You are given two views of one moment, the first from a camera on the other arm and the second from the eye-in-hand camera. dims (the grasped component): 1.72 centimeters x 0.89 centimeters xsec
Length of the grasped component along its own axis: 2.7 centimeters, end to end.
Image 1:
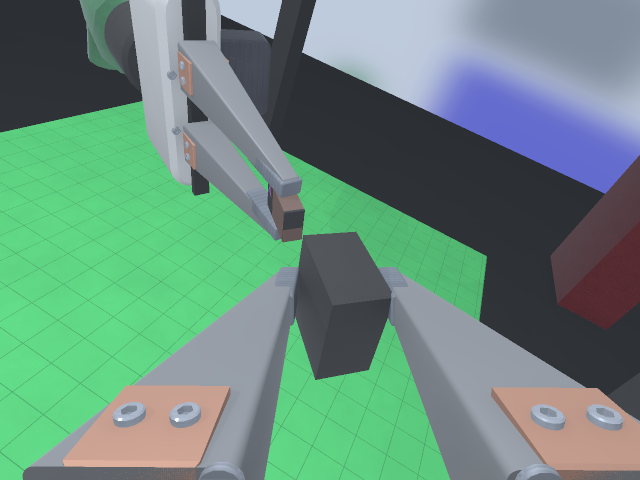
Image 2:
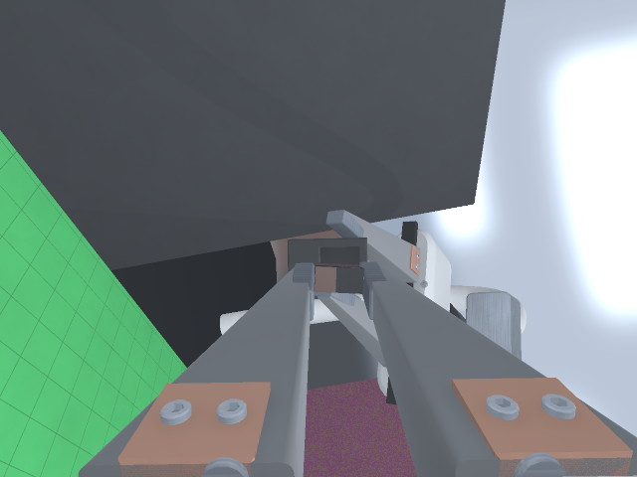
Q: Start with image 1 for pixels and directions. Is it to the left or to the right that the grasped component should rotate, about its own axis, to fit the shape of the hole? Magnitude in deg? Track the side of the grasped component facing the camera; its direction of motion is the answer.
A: Right, 4°

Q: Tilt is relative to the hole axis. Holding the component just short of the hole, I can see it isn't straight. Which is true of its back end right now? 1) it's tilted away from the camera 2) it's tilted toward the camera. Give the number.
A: 2

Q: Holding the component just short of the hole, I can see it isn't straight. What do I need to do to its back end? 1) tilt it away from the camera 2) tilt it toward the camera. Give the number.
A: 1

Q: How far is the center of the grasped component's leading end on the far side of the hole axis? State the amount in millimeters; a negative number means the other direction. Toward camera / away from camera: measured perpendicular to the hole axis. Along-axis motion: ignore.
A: -3.0

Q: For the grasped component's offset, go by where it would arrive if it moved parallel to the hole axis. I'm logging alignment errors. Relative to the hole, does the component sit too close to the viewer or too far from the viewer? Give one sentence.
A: It sits too close to the viewer.

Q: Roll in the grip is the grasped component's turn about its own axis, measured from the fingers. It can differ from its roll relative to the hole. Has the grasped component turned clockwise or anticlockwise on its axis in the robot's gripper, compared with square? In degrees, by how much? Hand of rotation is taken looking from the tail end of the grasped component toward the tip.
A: Clockwise, 4°

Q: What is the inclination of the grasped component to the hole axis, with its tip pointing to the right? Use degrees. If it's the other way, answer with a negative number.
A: 1

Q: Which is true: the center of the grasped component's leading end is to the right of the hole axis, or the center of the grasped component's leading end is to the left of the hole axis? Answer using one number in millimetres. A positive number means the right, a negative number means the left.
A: -7.1
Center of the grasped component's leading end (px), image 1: [293, 226]
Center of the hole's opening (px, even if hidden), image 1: [326, 259]
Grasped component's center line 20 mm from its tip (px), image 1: [281, 198]
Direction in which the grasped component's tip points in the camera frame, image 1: [0.33, 0.68, -0.65]
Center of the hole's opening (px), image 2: [339, 257]
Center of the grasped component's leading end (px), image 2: [335, 274]
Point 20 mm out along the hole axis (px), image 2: [336, 256]
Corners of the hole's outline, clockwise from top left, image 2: [318, 246], [359, 245], [360, 269], [318, 269]
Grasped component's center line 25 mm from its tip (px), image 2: [338, 279]
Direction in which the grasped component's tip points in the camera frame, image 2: [0.01, 0.02, 1.00]
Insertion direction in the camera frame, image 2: [0.10, 0.08, 0.99]
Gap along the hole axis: 23.0 mm
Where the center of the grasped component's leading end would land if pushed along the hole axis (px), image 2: [338, 274]
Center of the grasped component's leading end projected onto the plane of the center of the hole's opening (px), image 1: [307, 262]

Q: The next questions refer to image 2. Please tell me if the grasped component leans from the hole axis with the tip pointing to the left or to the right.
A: Left

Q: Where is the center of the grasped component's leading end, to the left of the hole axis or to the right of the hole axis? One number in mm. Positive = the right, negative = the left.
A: -0.2

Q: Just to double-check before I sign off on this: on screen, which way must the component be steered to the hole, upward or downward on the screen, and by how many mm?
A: Upward, 7.7 mm
